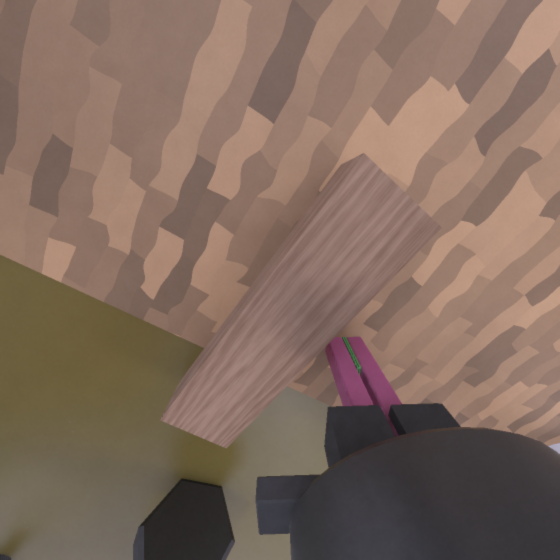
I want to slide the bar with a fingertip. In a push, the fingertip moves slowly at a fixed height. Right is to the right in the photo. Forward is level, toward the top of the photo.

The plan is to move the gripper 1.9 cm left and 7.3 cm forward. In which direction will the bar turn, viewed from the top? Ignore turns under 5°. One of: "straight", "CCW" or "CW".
CCW
